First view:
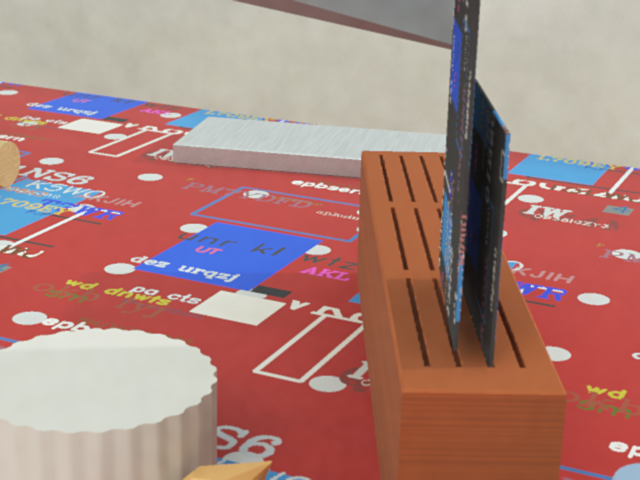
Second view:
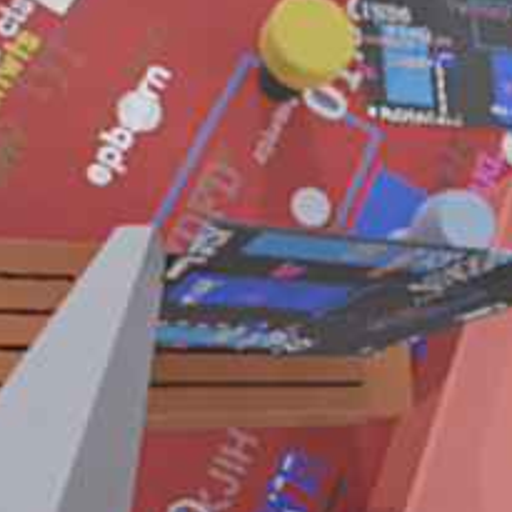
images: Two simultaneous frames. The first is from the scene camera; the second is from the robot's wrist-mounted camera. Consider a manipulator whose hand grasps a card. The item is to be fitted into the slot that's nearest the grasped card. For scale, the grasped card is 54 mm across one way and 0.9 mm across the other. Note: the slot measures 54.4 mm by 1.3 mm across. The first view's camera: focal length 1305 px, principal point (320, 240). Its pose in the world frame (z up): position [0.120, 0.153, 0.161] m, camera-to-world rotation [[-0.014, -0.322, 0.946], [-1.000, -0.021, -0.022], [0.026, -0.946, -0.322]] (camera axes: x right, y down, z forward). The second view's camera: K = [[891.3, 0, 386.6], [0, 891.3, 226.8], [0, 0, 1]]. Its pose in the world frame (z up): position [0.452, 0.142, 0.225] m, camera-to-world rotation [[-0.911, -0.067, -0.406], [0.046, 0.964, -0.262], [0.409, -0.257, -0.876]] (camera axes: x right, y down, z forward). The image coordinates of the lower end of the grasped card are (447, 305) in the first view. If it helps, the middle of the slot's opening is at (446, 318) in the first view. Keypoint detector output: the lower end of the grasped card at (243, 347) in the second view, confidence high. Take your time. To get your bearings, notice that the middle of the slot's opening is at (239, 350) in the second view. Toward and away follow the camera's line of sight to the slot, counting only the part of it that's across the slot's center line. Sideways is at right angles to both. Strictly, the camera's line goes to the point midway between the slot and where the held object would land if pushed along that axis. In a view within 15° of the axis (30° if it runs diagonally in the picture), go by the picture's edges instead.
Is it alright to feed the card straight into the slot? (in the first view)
Not yet. Roll the card 2° counterclockwise, as seen from its tail end. Then push it straight in.
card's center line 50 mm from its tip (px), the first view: (460, 95)
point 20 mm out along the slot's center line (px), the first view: (451, 237)
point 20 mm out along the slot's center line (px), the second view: (267, 335)
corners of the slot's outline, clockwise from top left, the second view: (107, 345), (356, 348), (356, 354), (107, 352)
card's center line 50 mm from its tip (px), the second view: (330, 302)
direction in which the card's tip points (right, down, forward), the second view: [-0.41, 0.26, 0.88]
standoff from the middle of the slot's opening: 3 mm
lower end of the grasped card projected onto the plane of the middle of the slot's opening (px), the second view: (238, 350)
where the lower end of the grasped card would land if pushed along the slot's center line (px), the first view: (446, 318)
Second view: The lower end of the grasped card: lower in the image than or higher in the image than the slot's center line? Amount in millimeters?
0 mm
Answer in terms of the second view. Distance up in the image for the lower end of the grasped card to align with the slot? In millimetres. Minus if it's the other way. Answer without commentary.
0
